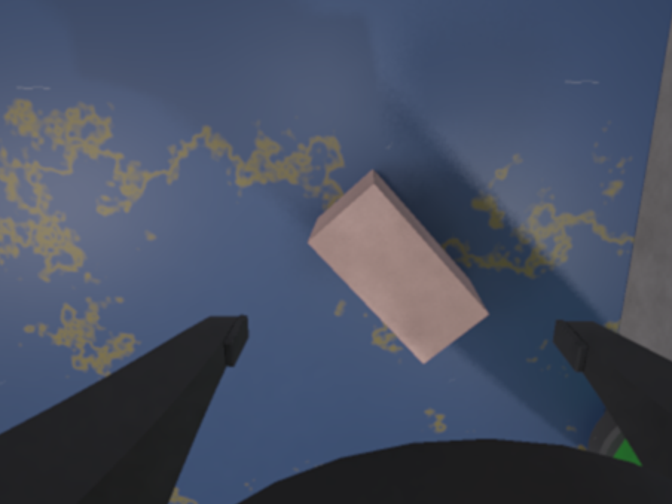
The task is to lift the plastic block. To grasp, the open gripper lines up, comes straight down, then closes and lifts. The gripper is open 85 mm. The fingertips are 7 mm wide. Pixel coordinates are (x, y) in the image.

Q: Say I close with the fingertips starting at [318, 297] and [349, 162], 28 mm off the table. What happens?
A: It slips out as the fingers close.
